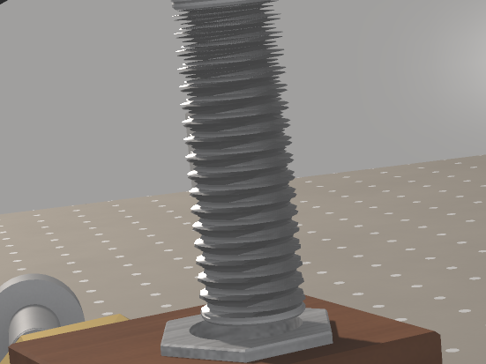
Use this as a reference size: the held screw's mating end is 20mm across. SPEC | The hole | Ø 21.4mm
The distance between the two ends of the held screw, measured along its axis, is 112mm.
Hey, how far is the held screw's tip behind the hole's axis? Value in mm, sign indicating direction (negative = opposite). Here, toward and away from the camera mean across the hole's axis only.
-4

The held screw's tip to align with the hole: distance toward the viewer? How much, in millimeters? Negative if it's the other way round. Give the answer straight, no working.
-4

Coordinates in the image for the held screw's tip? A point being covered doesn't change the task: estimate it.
(253, 314)

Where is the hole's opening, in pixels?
(245, 325)

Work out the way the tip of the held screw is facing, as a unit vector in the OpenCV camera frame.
[0.11, 0.98, 0.16]

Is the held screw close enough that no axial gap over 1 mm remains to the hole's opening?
No

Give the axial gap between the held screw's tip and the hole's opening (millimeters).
3

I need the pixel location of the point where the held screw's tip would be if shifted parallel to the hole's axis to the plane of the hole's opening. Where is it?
(255, 330)
